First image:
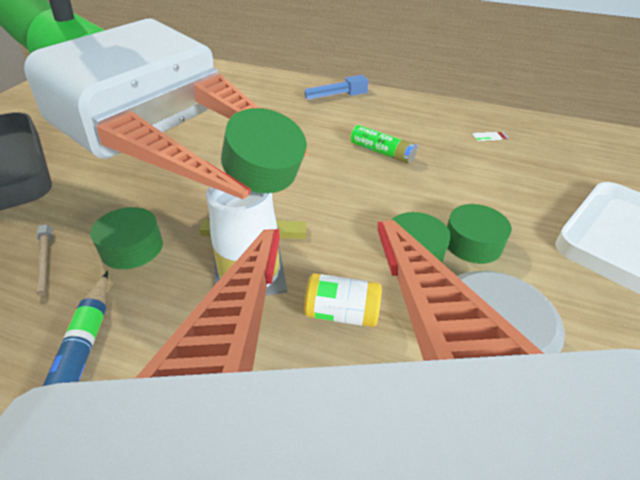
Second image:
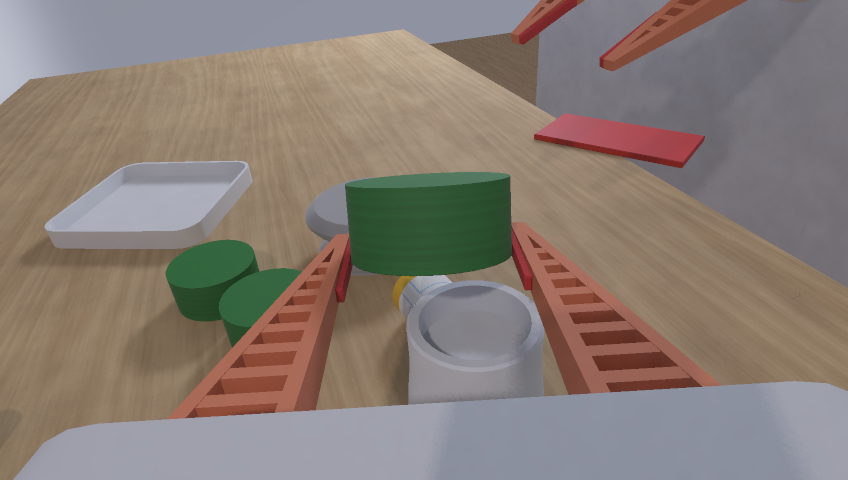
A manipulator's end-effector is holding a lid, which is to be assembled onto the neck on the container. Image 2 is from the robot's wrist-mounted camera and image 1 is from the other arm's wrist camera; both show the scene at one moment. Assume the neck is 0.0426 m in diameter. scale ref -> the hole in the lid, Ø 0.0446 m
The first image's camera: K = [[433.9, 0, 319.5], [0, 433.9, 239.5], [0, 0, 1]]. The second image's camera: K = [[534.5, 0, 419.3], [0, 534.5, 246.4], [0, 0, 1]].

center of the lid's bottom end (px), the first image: [259, 163]
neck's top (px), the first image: [238, 190]
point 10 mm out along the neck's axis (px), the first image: [237, 177]
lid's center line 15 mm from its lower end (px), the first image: [264, 146]
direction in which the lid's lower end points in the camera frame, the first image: [-0.30, 0.53, 0.80]
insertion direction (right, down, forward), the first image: [-0.02, 0.73, 0.68]
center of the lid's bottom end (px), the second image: [431, 255]
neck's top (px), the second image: [474, 319]
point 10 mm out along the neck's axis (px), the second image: [474, 293]
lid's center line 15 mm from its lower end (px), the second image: [428, 207]
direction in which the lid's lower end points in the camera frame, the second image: [0.06, 0.98, 0.20]
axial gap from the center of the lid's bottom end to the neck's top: 18.6 mm
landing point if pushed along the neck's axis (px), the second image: [434, 303]
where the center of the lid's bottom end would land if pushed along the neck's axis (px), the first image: [261, 187]
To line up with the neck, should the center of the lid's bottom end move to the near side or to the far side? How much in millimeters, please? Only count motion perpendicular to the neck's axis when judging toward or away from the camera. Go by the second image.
8.7 mm to the near side
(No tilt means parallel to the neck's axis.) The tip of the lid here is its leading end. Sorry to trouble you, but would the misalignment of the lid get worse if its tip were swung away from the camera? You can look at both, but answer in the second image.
No
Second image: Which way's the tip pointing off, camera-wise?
Toward the camera.
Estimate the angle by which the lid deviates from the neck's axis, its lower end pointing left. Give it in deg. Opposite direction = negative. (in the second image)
-0.3
